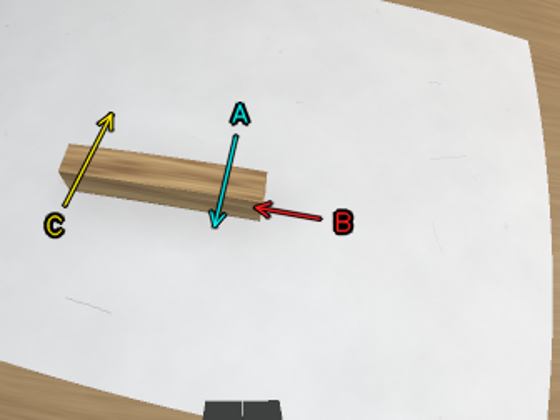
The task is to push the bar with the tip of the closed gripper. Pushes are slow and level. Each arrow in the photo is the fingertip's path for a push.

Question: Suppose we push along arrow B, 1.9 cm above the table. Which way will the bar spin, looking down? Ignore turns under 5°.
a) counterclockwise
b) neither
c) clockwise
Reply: b
